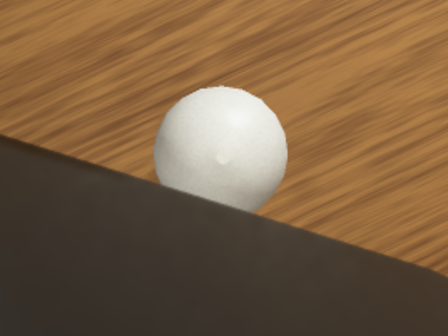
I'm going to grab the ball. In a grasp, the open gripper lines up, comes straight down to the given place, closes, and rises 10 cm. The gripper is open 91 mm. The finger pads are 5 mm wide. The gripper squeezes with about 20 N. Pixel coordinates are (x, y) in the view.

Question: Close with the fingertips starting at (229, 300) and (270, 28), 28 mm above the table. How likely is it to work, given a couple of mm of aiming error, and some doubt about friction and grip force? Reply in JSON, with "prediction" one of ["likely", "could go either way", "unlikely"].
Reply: {"prediction": "could go either way"}
